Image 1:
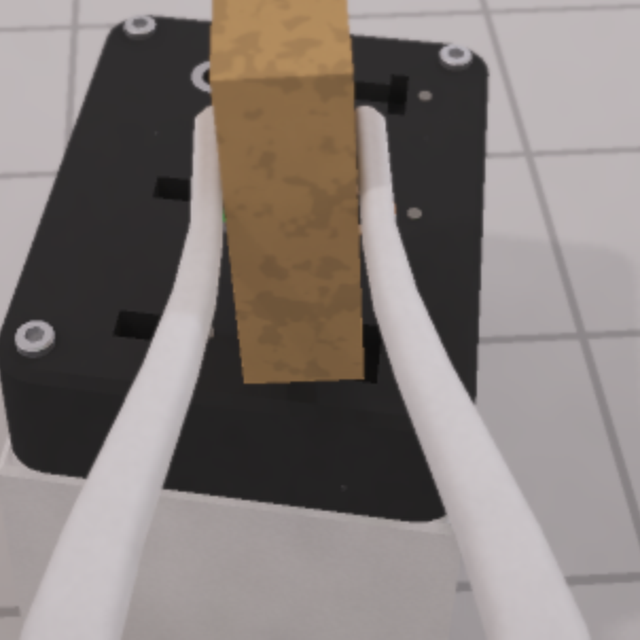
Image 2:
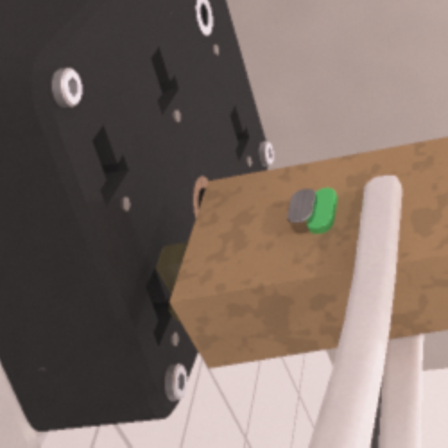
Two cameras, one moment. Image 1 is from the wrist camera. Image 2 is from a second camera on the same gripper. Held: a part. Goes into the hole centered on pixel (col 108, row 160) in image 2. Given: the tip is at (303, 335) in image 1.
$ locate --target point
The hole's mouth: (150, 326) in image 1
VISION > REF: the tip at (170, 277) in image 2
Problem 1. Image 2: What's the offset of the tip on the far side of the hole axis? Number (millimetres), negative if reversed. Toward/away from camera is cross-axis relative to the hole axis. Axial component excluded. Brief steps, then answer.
Image 2: tip at (170, 277), hole at (108, 160)
Image 1: tip at (303, 335), hole at (150, 326)
Let g be the gap along the axis, d the offset away from image 2's camera, and s the offset downward in image 2
s ≈ 17.7 mm
In image 2 it looks 7.1 mm out along the axis: 0.9 g + 0.43 d - 0.03 s = 7.1
In image 1 it looks 19.2 mm across the axis (right is positive): 0.74 d + 0.67 s = 19.2
Solving: g = 3.7 mm, d = 9.9 mm
Final answer: 9.9
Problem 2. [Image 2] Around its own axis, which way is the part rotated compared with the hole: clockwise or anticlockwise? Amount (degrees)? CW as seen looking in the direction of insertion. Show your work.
Across its tip, its midline runs from (159, 257) to (181, 297)
Matched to the hole, that would run from (160, 254) to (180, 300)
So it's rolled about 9° anticlockwise
Final answer: Anticlockwise, 9 deg
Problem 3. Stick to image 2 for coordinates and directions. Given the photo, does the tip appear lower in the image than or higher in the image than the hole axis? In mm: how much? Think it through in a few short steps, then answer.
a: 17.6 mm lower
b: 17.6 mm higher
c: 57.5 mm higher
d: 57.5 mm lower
Tip at (170, 277), hole at (108, 160)
Gap along the axis ≈ 3.7 mm
Pushed straight in, it lands at (146, 280)
Its miss has a component of 123.9 px toward the bottom of the picture
Scale that way ≈ 7.02 px/mm
Offset = 123.9 / 7.02 = 17.6 mm
Final answer: a
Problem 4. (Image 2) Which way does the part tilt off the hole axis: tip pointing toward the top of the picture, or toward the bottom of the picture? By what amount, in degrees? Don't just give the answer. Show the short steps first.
Tip at (170, 277)
30 mm back along its center line: (365, 243)
If it were straight, that would be at (368, 254)
The difference has a component of 11.8 px toward the top of the picture
At about 7.07 px/mm, that's 11.8 / 7.07 = 1.7 mm
Its back end leans asin(1.7 / 30) = 3° that way, so its tip points toward the bottom of the picture
Final answer: Down, 3 deg
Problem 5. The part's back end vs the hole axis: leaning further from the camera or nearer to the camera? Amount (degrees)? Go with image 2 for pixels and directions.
Nearer, 2 deg
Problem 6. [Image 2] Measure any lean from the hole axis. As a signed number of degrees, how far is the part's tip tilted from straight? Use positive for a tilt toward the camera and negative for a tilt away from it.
-2°
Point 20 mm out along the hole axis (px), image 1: (143, 219)
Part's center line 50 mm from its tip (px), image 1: (281, 26)
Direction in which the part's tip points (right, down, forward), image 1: [0.07, 0.79, 0.61]
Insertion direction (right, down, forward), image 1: [0.00, 0.79, 0.62]
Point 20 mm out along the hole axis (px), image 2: (244, 142)
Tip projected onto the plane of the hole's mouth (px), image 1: (302, 353)
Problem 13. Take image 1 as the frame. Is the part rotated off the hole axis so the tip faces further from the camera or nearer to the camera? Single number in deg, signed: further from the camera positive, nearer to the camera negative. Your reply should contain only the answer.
0
